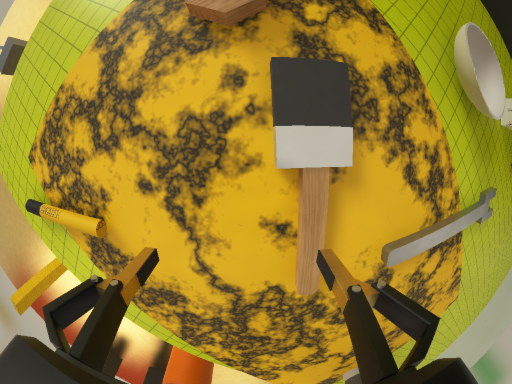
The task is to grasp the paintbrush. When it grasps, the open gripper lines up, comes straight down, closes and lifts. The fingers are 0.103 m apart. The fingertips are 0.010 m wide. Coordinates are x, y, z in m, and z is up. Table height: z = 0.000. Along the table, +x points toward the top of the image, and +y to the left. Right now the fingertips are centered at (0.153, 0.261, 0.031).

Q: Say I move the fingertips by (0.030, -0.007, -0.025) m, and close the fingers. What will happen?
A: A finger hits the paintbrush on the way in.
